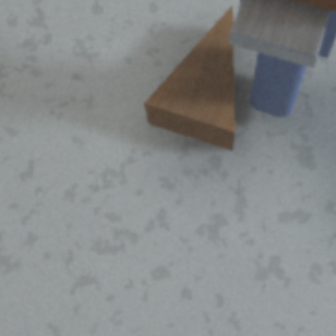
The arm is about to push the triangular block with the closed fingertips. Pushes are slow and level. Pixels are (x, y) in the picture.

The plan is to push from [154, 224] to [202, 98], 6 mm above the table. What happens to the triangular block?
It slides along with almost no turn.
